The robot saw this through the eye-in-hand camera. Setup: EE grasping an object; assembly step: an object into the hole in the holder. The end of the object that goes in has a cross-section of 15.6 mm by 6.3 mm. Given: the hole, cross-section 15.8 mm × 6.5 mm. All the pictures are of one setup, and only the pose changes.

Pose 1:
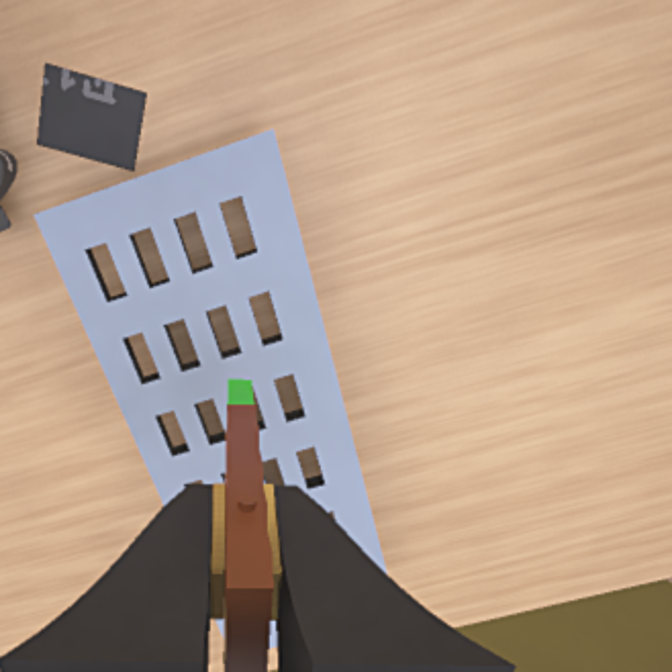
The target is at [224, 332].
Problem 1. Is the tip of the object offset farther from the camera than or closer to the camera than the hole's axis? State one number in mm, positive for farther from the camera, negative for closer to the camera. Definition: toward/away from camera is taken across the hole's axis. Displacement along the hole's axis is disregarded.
12.1

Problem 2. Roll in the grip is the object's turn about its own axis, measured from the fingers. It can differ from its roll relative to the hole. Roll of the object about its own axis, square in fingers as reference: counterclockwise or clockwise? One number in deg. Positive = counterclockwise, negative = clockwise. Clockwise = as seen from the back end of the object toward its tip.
0

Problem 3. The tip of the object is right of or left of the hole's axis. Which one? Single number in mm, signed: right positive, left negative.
2.7

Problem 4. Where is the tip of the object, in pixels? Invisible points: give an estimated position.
[238, 405]

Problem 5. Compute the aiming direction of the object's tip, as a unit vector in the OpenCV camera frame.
[-0.01, -0.45, 0.89]

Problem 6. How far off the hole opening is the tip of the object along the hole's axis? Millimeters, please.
27.7 mm

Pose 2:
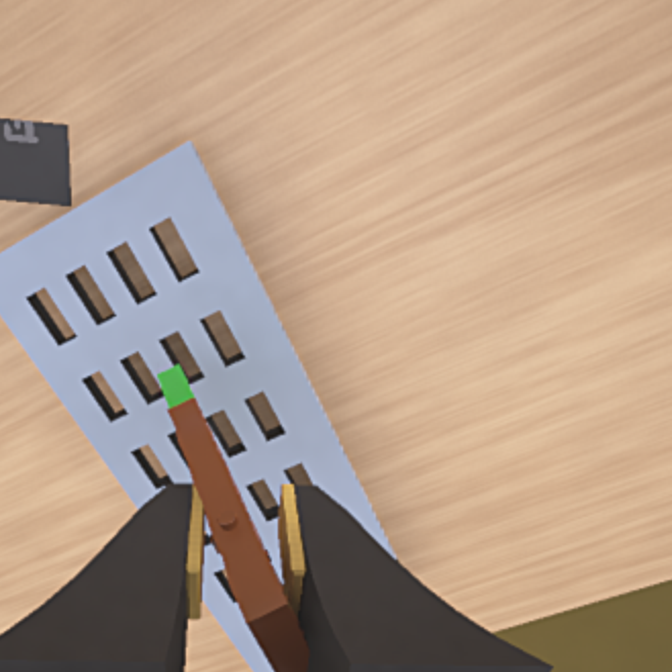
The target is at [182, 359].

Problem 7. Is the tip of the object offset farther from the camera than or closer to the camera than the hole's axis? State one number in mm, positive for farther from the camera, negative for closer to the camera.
2.0

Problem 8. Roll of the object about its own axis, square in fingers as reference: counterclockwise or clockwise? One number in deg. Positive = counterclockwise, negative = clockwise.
22

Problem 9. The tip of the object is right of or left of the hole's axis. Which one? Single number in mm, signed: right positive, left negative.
1.9

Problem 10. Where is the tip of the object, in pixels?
[179, 392]

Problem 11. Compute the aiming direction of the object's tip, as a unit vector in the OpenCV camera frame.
[-0.27, -0.52, 0.81]

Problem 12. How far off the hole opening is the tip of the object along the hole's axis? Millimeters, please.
17.9 mm

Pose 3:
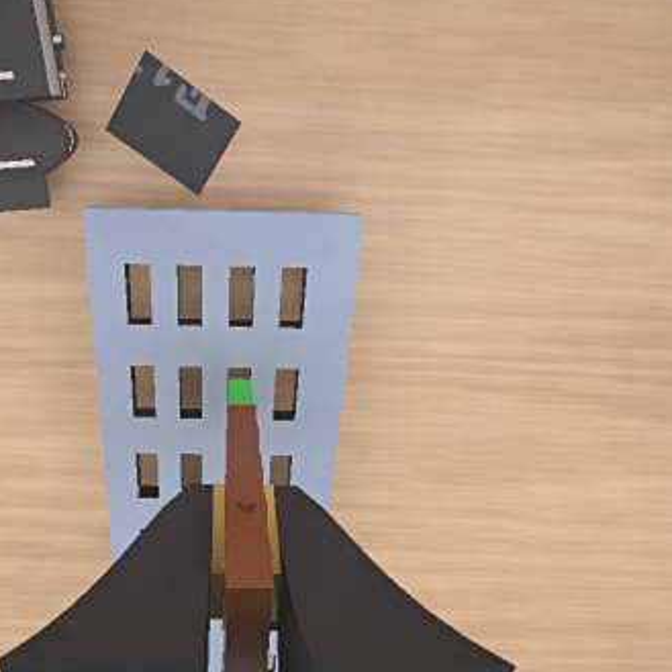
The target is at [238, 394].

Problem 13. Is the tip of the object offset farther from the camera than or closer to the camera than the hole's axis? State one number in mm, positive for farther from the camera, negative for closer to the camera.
0.0

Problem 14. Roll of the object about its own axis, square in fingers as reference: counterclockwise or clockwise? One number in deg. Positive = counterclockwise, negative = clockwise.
0

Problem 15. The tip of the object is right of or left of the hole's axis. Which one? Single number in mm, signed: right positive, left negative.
0.0

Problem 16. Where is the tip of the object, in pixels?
[238, 405]

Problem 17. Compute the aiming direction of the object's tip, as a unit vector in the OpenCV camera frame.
[-0.01, -0.45, 0.89]

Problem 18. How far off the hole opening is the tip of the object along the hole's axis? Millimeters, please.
7.6 mm
